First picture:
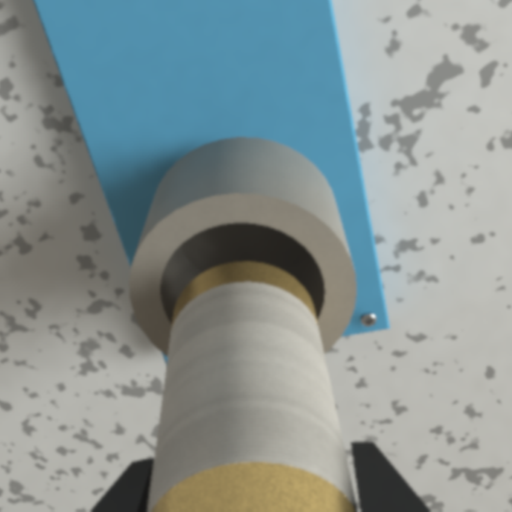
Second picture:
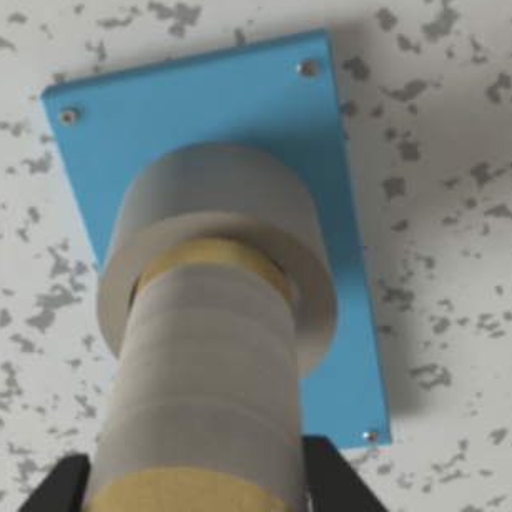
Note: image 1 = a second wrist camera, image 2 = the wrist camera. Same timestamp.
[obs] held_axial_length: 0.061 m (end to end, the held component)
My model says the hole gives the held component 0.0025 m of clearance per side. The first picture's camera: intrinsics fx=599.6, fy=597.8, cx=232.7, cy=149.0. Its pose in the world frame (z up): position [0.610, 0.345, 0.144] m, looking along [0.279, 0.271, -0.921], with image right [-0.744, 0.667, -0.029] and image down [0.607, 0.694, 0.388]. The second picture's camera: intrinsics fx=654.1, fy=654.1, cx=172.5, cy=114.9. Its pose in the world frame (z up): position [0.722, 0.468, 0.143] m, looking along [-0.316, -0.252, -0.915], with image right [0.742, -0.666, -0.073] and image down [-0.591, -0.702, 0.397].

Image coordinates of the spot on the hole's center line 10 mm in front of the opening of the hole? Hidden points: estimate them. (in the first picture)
(241, 325)
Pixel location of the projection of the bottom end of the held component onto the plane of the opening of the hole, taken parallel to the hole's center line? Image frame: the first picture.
(244, 314)
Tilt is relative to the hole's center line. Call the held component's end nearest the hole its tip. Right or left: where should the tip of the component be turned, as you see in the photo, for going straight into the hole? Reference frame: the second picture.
left
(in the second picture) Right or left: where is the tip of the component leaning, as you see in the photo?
right
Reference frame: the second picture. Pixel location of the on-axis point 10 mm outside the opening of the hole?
(214, 351)
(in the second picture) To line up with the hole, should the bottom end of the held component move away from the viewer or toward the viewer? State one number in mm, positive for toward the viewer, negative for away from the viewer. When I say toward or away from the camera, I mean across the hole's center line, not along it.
-5.1
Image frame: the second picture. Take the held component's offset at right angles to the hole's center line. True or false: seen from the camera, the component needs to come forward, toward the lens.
False
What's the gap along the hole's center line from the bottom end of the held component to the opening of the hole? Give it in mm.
0.7 mm
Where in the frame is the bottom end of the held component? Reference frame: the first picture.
(243, 316)
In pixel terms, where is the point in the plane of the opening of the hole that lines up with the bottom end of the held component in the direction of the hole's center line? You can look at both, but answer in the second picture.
(213, 294)
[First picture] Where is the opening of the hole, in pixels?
(242, 294)
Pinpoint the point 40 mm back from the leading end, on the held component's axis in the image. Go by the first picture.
(250, 482)
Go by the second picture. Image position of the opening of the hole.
(215, 315)
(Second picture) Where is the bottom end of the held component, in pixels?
(213, 296)
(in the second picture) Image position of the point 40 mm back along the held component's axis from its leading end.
(198, 484)
